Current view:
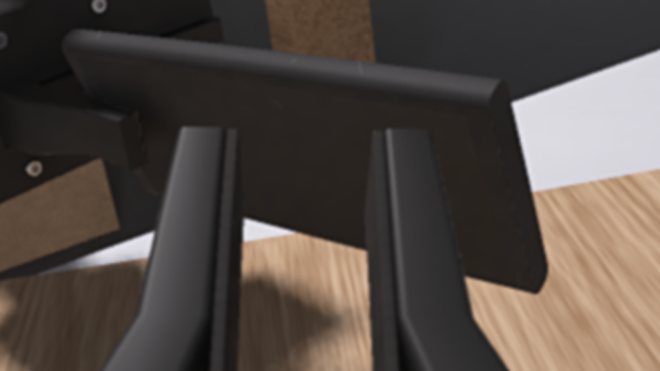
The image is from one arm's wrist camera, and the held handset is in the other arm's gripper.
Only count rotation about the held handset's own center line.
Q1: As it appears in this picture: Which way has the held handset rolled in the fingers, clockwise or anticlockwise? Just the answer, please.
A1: Anticlockwise

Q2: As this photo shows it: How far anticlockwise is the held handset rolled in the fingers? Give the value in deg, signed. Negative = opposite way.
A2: 18
